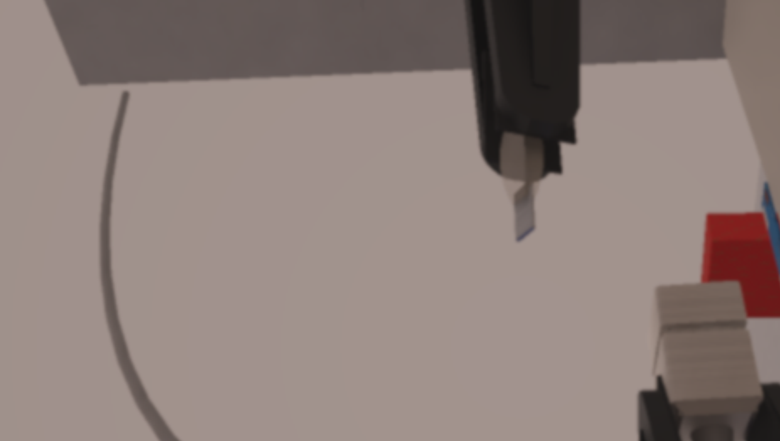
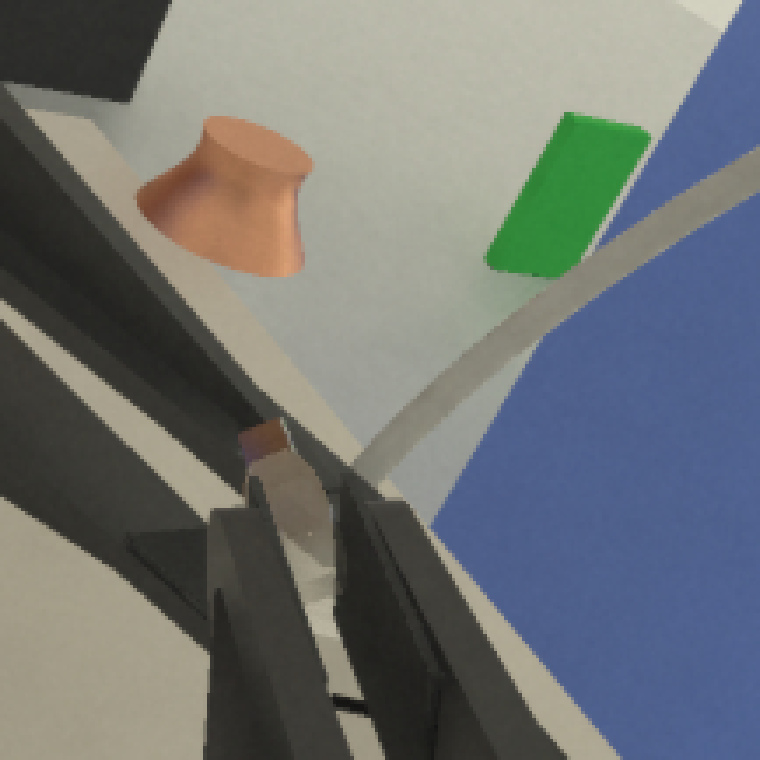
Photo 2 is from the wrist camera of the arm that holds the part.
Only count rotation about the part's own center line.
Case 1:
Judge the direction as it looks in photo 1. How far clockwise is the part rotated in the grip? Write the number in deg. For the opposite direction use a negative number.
+22.1
